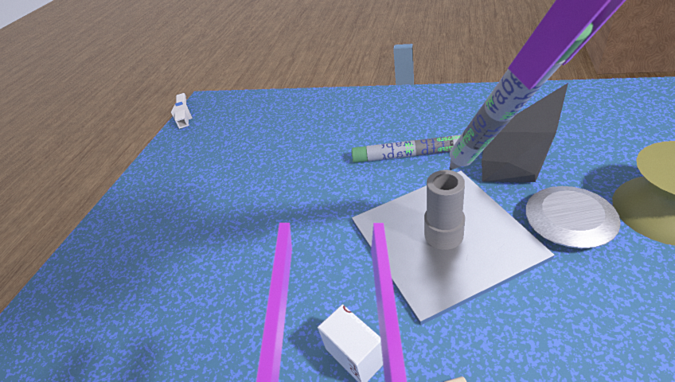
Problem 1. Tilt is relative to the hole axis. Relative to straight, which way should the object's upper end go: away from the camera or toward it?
Its upper end should go away from the camera.

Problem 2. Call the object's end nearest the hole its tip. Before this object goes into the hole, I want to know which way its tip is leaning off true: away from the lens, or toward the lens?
Away from the lens

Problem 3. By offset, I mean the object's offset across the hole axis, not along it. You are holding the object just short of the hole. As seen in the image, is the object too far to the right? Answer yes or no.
Yes

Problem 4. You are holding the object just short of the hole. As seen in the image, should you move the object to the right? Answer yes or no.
No

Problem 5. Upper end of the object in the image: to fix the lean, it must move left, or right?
left

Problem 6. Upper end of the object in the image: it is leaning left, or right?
right

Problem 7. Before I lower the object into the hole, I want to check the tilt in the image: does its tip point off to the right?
No

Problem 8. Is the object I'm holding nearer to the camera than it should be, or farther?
It's farther than it should be.

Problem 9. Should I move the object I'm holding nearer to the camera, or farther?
I should move it nearer.

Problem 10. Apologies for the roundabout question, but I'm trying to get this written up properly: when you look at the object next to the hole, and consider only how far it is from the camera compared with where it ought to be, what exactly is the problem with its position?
It's too far from the camera
